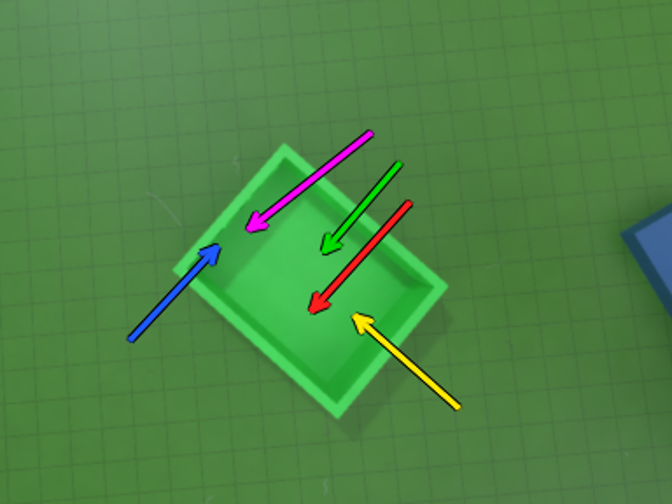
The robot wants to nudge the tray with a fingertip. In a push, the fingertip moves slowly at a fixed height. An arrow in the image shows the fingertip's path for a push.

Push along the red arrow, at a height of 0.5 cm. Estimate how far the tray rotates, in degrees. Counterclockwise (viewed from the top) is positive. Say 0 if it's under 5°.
-41
